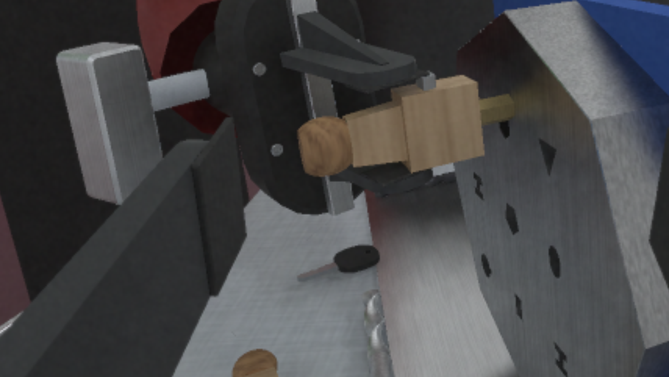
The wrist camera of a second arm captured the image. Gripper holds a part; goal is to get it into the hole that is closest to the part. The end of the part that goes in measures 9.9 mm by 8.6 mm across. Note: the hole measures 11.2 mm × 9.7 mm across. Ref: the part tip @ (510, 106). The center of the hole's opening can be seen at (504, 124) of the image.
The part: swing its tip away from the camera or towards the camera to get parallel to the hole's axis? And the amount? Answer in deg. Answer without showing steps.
Towards, 1.6°
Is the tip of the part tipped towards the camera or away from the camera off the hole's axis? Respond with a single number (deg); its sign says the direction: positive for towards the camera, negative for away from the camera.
-1.6
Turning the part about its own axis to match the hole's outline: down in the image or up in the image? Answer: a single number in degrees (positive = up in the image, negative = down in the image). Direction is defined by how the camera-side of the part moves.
-0.3
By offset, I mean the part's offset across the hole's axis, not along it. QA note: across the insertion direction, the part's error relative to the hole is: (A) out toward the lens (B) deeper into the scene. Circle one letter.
A
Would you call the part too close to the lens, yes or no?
Yes
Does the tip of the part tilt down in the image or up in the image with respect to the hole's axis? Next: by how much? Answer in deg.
Up, 1.1°
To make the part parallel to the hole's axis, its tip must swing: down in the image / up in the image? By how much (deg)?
Down, 1.1°
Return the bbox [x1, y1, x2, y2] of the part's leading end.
[505, 94, 515, 118]
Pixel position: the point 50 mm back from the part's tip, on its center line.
(376, 135)
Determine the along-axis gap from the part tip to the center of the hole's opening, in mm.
0.3 mm
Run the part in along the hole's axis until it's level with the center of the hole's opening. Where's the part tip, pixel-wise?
(510, 106)
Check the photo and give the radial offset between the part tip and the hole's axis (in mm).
12.5 mm
